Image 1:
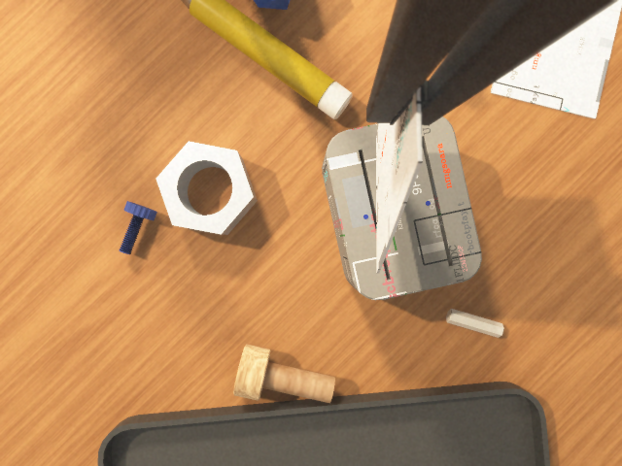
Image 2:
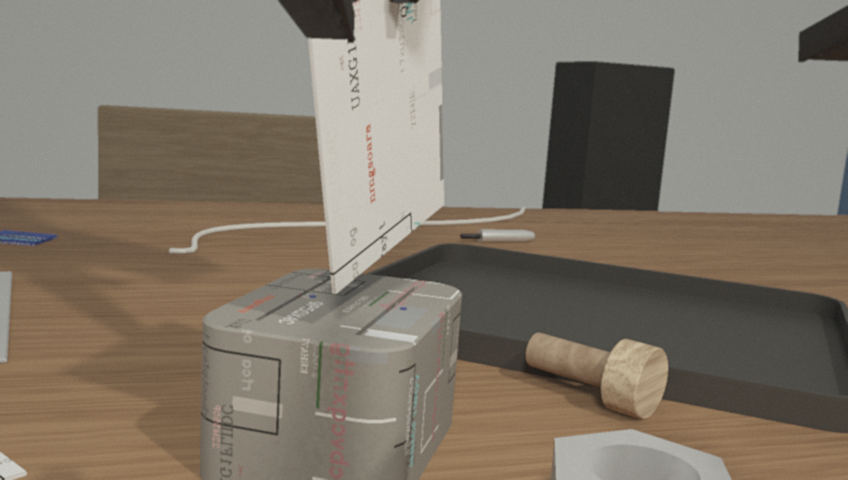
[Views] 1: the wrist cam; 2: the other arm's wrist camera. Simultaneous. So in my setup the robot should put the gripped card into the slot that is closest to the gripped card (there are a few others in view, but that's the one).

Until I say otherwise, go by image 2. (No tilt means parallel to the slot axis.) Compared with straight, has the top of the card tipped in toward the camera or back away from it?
It has tipped 18 degrees in toward the camera.

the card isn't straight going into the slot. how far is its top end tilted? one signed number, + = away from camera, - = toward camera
-18°

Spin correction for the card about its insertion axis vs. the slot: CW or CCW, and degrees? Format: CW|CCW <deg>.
CCW 15

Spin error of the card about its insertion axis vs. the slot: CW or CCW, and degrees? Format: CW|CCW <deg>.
CW 15

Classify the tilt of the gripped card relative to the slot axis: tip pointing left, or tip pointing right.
right

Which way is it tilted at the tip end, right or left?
right

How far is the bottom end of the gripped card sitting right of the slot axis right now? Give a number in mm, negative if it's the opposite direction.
-0.2

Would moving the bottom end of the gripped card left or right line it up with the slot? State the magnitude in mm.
0.2 mm right

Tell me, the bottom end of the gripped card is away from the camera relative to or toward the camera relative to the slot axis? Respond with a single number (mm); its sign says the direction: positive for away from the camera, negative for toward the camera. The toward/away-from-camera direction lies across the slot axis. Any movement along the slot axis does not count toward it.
-3.8
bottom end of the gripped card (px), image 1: [377, 203]
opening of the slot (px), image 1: [374, 214]
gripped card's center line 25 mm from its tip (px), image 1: [384, 173]
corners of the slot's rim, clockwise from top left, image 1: [359, 152], [362, 151], [390, 277], [386, 278]
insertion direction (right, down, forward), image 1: [-0.02, 0.01, 1.00]
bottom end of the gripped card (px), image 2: [393, 245]
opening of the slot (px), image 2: [390, 307]
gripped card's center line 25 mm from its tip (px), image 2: [388, 157]
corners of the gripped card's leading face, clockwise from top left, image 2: [335, 291], [438, 206], [441, 207], [338, 292]
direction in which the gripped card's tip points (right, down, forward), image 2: [0.03, 0.88, 0.47]
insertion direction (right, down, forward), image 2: [-0.07, 0.98, 0.18]
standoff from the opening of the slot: 17.8 mm
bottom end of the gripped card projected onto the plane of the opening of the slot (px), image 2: [389, 311]
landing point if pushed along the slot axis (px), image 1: [370, 206]

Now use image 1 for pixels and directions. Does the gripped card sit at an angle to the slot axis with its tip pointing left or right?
right
